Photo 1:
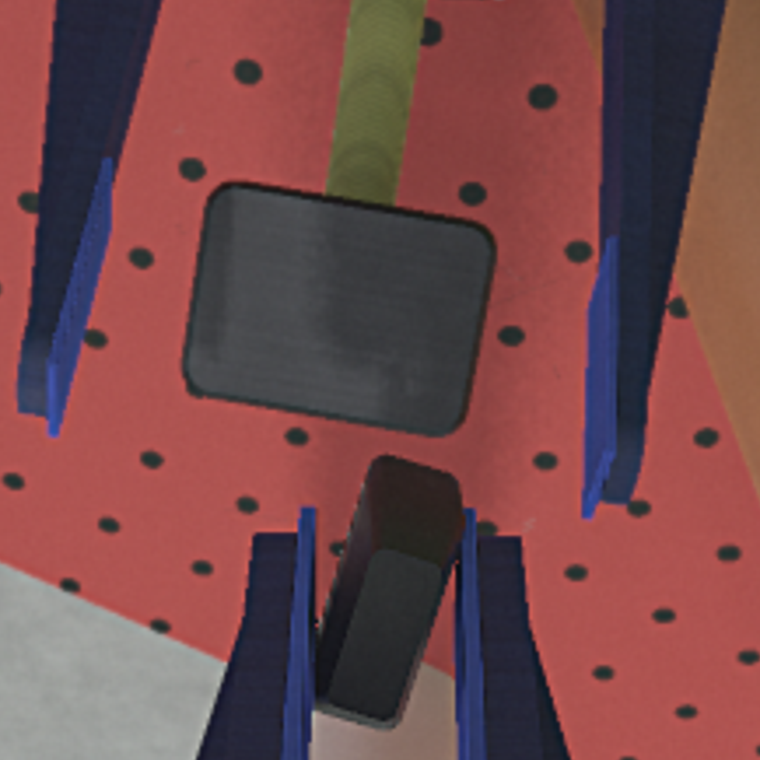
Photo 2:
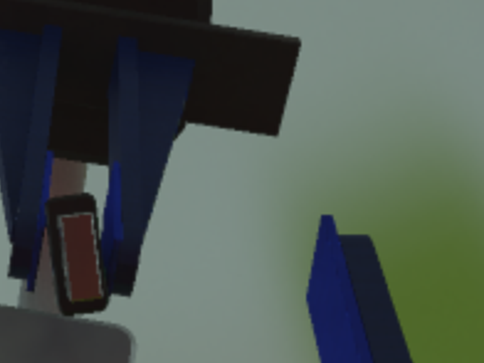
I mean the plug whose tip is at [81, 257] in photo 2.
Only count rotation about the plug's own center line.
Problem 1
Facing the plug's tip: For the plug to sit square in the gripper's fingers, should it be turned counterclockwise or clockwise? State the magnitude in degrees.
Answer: clockwise, 17°
